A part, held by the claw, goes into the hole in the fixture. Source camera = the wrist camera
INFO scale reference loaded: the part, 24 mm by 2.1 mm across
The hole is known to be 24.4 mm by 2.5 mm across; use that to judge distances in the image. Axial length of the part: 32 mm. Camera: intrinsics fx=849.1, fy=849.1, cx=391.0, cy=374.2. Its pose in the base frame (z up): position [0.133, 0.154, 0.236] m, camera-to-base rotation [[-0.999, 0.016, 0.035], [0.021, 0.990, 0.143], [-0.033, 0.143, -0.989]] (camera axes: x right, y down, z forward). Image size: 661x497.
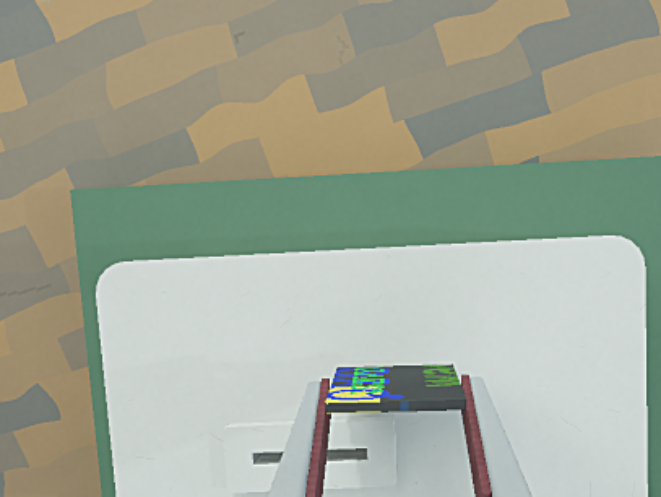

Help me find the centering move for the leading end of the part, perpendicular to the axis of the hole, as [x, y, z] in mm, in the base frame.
[18.5, 18.2, 0.0]
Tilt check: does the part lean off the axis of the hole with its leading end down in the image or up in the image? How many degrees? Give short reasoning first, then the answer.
Leading end at (395, 370)
30 mm back along its center line: (395, 403)
If it were straight, that would be at (390, 394)
The difference has a component of 8.9 px down in the image
At about 5.71 px/mm, that's 8.9 / 5.71 = 1.6 mm
Its tail end leans asin(1.6 / 30) = 3° that way, so its leading end points up in the image
Answer: Up, 3 degrees
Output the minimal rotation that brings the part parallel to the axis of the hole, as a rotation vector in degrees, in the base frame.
[3, 2, 0]
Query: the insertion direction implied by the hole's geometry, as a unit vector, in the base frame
[0.00, 0.00, -1.00]
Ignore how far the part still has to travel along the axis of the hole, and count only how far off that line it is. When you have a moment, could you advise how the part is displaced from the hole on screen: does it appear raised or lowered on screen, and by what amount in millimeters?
Raised, 18.6 mm
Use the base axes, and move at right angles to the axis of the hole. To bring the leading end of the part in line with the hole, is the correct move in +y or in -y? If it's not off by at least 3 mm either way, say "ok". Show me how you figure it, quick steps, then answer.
Move right ≈ -18.1 mm, along [-1.00, 0.02, 0.00]
Move down in the image ≈ 18.6 mm, along [0.02, 1.00, 0.00]
y: -18.1 × 0.02 + 18.6 × 1.0 = 18.2 mm
Answer: +y
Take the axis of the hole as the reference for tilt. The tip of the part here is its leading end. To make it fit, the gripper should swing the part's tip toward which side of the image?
Right
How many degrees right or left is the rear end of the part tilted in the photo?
2° right.
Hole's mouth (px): (309, 456)
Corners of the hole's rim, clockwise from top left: (252, 453), (366, 448), (367, 460), (253, 465)
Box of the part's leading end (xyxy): [336, 364, 452, 377]
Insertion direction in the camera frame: [0.03, -0.14, 0.99]
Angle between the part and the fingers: 16 degrees
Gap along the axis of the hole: 0.6 mm
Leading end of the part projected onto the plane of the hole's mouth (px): (395, 370)
